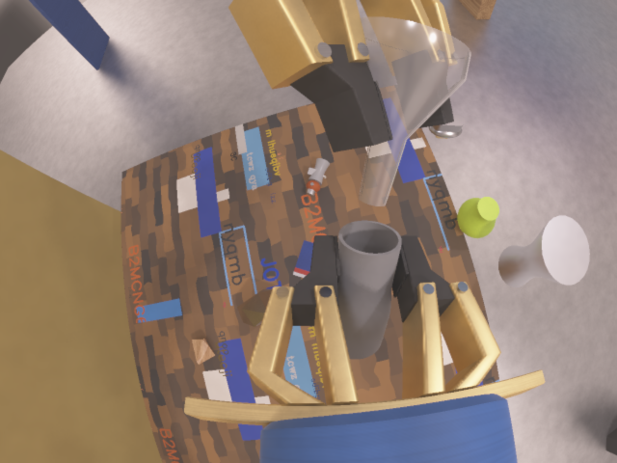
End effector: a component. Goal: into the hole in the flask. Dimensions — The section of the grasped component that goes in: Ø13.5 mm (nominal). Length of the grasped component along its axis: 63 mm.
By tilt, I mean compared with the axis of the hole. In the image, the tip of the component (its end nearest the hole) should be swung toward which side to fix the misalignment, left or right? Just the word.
right

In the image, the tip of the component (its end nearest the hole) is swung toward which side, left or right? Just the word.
left

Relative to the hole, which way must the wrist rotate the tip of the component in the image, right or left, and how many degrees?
Right, 7.6 degrees

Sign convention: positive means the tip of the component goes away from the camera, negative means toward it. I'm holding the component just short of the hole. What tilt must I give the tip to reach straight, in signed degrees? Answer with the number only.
8.3

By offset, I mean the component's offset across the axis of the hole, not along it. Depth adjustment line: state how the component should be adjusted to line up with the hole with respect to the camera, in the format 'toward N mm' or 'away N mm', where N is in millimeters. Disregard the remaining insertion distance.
toward 1.7 mm

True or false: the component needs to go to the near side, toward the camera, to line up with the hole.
True

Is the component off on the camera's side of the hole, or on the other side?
the other side

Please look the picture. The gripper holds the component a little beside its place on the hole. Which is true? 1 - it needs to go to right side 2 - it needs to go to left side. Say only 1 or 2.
1

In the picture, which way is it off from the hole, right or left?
left
